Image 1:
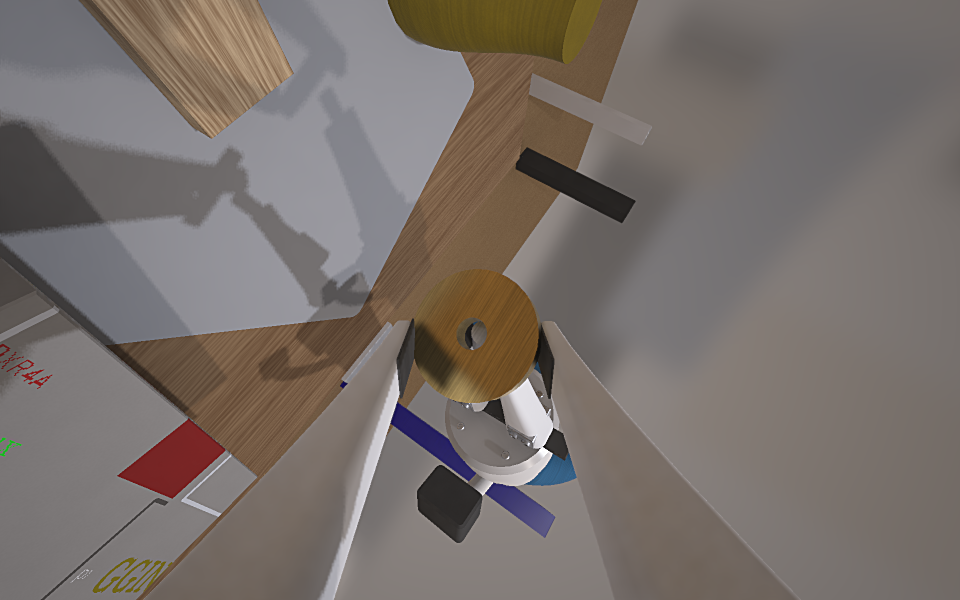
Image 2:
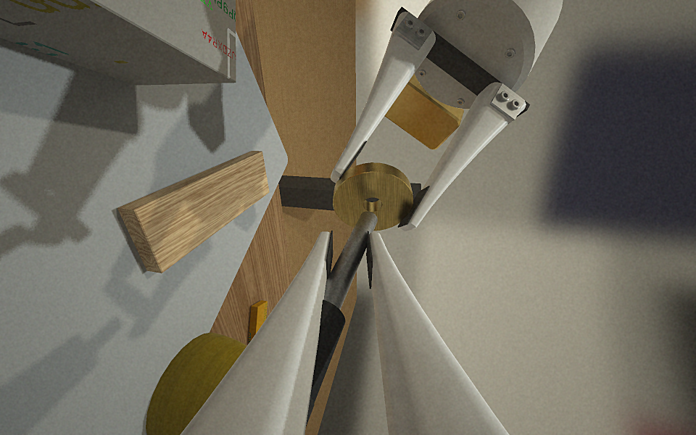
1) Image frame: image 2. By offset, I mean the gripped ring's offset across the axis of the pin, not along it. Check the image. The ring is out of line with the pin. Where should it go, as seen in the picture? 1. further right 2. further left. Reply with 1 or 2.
1

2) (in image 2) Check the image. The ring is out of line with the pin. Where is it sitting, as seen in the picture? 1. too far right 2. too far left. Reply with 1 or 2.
2

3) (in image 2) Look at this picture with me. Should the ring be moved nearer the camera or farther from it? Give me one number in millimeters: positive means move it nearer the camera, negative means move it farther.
-2.5 mm

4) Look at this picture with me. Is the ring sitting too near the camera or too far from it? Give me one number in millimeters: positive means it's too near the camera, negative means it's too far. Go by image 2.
+2.5 mm

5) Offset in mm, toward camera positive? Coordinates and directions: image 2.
2.5 mm

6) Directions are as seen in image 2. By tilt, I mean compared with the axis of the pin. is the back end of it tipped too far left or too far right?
left

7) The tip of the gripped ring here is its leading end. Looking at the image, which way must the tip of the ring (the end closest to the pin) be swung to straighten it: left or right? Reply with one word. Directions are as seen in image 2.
left

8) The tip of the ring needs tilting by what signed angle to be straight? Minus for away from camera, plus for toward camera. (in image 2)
+4°

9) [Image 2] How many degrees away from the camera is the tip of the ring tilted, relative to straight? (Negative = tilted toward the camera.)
4°

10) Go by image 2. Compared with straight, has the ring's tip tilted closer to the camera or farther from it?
Farther from the camera.
